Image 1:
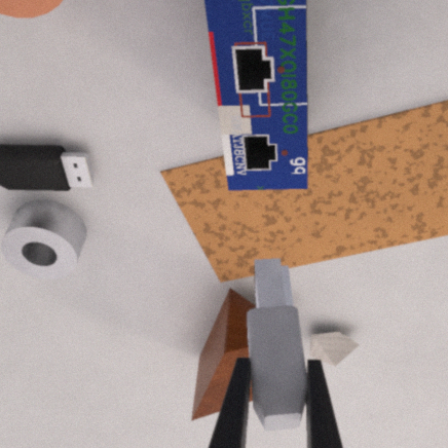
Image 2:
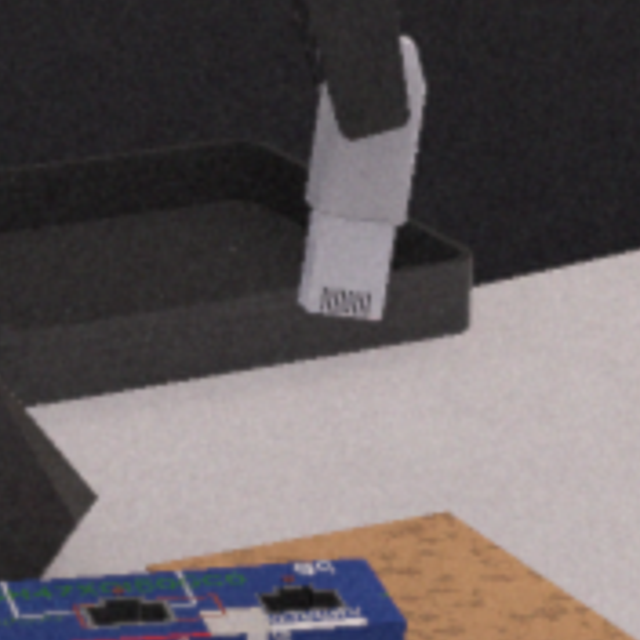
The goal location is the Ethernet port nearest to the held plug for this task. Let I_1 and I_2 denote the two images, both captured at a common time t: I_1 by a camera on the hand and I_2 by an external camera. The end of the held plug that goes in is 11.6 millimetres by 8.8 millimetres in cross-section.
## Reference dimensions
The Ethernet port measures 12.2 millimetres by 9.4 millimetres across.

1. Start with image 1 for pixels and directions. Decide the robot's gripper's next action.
Tilt the held plug's tail end 7 degrees to the left and 8 degrees toward the viewer, pivoting on its leading end. Twist it 4 degrees anticlockwise, as seen from its tail end. Move the held plug 4.5 mm to the left and 5.6 mm toward the viewer. Then guide it straight in.
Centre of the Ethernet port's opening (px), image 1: (256, 152)
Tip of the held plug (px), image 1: (267, 271)
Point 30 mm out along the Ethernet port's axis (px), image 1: (252, 215)
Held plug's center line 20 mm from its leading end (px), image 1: (273, 337)
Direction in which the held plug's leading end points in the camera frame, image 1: [-0.12, -0.80, 0.59]
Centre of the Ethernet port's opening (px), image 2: (301, 601)
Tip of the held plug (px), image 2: (339, 311)
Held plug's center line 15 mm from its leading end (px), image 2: (354, 213)
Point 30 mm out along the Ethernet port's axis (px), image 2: (305, 421)
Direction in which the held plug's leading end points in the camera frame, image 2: [-0.16, 0.92, 0.36]
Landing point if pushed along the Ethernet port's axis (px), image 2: (331, 589)
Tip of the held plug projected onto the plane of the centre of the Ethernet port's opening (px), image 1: (270, 168)

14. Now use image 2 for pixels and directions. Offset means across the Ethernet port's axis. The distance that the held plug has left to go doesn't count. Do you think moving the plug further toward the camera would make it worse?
No

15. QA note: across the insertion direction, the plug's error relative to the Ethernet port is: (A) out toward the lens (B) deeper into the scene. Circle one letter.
B

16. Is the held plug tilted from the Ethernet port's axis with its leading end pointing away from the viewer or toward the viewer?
Toward
